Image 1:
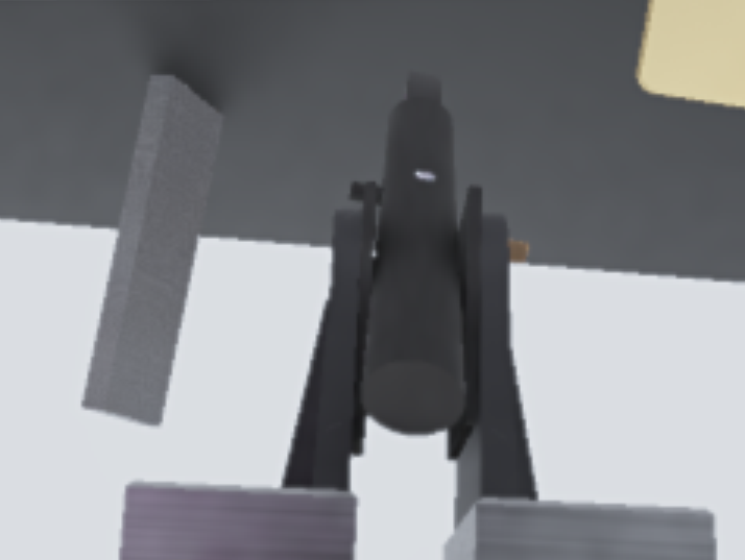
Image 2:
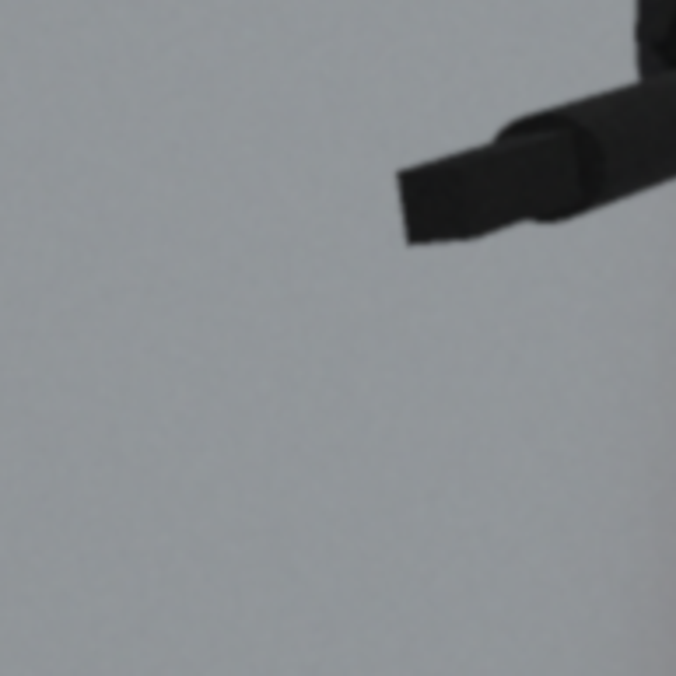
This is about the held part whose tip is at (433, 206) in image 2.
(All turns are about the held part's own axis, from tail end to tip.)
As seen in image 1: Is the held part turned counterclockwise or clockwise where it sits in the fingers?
Clockwise
